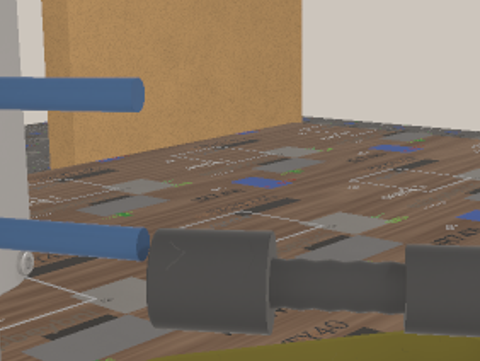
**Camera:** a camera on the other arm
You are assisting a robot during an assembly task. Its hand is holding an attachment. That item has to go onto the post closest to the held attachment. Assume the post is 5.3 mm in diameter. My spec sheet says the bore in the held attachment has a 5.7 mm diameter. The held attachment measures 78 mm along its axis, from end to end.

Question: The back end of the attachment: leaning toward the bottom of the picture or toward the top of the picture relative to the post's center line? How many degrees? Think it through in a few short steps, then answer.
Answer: Leading end at x=157, y=278
30 mm back along its center line: x=353, y=286
If it were straight, that would be at x=348, y=296
The difference has a component of 10.0 px toward the top of the picture
At about 6.83 px/mm, that's 10.0 / 6.83 = 1.5 mm
Its back end leans asin(1.5 / 30) = 3° that way, so its leading end points toward the bottom of the picture
=> up, 3 degrees
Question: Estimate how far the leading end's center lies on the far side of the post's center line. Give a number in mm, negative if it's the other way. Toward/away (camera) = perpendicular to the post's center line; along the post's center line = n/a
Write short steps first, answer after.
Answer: Leading end at x=157, y=278, post at x=143, y=244
Gap along the axis ≈ 2.3 mm
Pushed straight on, it lands at x=143, y=277
Its miss has a component of 3.2 px to the far side
Scale that way ≈ 2.49 px/mm
Offset = 3.2 / 2.49 = 1.3 mm
=> 1.3
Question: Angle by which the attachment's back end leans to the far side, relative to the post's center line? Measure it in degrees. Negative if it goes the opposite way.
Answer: 10
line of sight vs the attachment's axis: 77 degrees
